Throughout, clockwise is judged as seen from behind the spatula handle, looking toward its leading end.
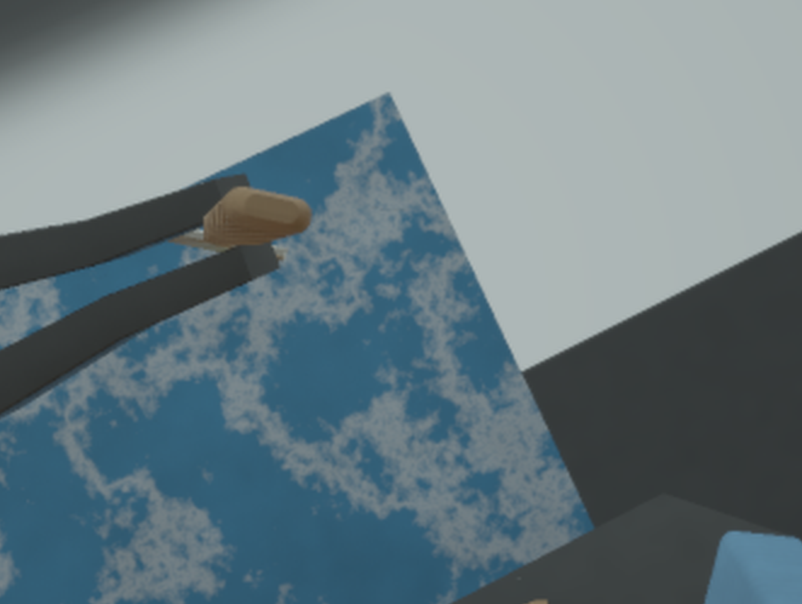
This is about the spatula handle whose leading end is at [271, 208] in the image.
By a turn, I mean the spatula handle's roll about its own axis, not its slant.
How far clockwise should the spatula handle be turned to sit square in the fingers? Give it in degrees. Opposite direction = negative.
32
